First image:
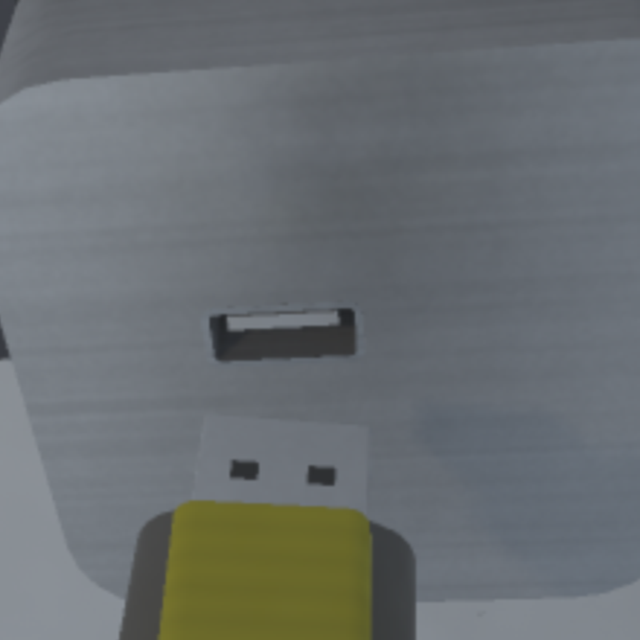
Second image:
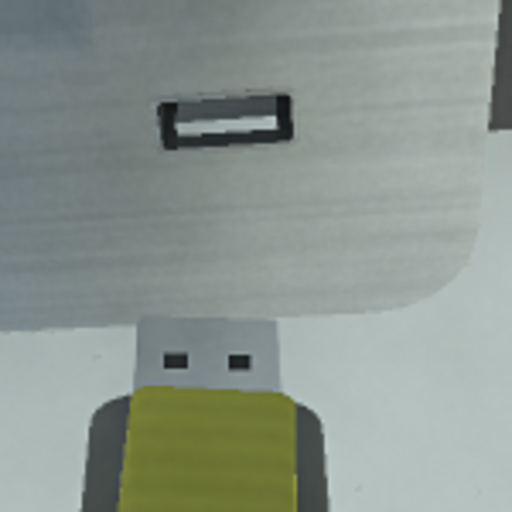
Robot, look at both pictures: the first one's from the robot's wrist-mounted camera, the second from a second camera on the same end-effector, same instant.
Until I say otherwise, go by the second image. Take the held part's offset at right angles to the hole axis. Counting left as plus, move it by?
-0.8 mm

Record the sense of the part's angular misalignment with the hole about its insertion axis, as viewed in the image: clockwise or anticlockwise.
clockwise

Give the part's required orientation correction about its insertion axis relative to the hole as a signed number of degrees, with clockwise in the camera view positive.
-8°

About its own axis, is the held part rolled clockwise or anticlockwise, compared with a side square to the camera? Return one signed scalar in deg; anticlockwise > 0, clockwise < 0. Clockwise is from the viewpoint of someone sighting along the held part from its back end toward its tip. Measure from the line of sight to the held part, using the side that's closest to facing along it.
-1

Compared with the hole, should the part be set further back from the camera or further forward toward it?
Further forward

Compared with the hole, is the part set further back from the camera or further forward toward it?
Further back

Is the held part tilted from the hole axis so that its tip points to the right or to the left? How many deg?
left, 1 degree
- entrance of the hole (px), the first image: [283, 335]
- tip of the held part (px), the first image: [286, 441]
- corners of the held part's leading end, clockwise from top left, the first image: [204, 411], [372, 424], [366, 470], [204, 458]
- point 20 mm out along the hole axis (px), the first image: [273, 496]
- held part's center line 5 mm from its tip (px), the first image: [282, 489]
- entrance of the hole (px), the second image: [225, 122]
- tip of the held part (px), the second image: [207, 335]
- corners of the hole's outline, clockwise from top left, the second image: [155, 102], [291, 93], [293, 141], [162, 150]
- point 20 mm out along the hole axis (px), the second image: [220, 255]
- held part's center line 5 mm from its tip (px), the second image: [206, 375]
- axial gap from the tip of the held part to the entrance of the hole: 0.0217 m
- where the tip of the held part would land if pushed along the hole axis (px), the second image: [214, 187]
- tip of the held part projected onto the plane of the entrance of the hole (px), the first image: [296, 264]

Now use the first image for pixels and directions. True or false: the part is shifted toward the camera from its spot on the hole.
True
